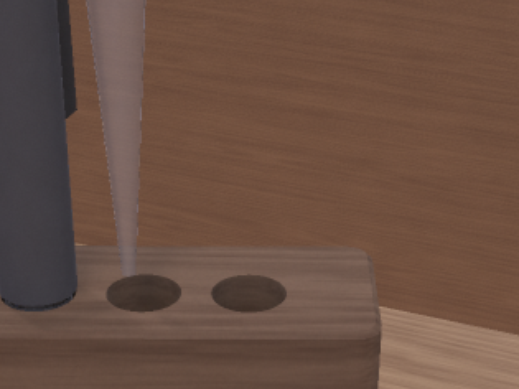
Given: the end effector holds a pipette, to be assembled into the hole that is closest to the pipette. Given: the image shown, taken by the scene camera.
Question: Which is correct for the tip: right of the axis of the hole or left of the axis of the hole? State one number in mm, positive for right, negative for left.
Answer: -2
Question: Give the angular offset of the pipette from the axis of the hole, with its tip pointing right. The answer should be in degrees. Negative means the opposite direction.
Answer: 0
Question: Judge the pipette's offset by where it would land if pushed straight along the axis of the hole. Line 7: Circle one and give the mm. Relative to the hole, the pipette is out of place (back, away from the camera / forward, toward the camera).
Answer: Forward, toward the camera, 1 mm
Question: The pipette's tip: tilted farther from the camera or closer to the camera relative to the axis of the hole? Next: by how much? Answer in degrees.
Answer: 2° closer
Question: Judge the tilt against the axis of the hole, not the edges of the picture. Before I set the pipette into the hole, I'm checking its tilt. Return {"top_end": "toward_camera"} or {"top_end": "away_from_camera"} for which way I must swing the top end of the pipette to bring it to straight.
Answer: {"top_end": "toward_camera"}
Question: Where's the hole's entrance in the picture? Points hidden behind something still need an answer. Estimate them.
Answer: (143, 292)
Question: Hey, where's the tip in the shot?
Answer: (128, 273)
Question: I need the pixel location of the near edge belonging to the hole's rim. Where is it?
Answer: (144, 311)
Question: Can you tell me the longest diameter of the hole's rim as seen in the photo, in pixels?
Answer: 76
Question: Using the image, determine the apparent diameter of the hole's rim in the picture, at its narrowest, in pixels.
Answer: 37
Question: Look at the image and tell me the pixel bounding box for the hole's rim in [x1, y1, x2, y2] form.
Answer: [105, 274, 181, 311]
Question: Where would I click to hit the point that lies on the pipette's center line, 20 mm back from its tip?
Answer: (122, 140)
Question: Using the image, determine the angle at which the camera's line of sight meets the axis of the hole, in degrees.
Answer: 60
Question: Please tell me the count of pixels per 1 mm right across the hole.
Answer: 6.9
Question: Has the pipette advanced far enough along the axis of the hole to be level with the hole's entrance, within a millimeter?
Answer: No
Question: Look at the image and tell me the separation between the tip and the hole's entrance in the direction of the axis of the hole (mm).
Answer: 4
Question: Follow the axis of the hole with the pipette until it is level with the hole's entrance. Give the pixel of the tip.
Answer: (130, 297)
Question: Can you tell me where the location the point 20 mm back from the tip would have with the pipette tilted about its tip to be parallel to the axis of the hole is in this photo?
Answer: (122, 143)
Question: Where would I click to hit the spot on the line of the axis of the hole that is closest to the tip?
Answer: (142, 269)
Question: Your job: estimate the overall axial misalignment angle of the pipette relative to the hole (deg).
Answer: 2
